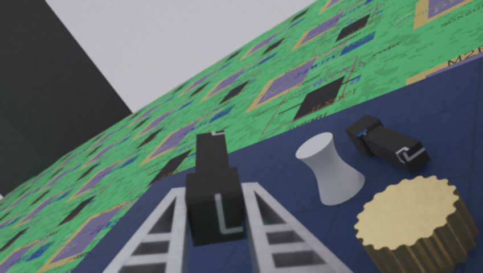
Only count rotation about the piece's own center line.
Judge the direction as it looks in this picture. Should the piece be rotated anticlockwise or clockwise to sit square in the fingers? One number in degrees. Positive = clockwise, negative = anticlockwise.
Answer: 4.8

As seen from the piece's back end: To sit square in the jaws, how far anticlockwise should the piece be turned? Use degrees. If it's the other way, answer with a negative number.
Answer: -4.8
